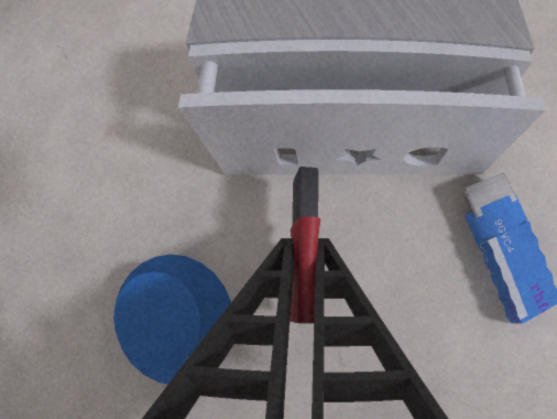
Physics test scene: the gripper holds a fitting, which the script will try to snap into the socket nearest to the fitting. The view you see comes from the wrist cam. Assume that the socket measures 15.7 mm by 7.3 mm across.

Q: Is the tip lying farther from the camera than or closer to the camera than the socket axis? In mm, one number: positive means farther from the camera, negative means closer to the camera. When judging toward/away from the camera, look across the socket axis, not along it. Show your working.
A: Tip at (305, 174), socket at (286, 157)
Gap along the axis ≈ 7.7 mm
Pushed straight in, it lands at (305, 152)
Its miss has a component of 4.8 px closer to the camera
Scale that way ≈ 1.08 px/mm
Offset = 4.8 / 1.08 = 4.4 mm
Answer: -4.4
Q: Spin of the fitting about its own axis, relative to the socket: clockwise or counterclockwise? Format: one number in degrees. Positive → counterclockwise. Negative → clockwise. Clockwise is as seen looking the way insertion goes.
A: -14
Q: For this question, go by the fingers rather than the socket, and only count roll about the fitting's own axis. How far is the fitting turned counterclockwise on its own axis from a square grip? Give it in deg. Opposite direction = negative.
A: -14
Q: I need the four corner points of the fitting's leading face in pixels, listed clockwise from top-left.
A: (299, 166), (318, 167), (310, 181), (293, 179)
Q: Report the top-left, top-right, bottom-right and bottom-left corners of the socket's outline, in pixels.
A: (273, 148), (295, 148), (298, 164), (279, 165)
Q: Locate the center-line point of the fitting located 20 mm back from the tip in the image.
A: (304, 232)
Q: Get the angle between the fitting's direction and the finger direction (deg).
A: 38
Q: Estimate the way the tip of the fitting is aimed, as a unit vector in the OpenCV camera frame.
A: [-0.01, -0.95, 0.31]
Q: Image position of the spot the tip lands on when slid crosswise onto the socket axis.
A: (286, 177)
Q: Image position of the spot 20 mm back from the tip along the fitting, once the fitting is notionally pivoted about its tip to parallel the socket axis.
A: (304, 232)
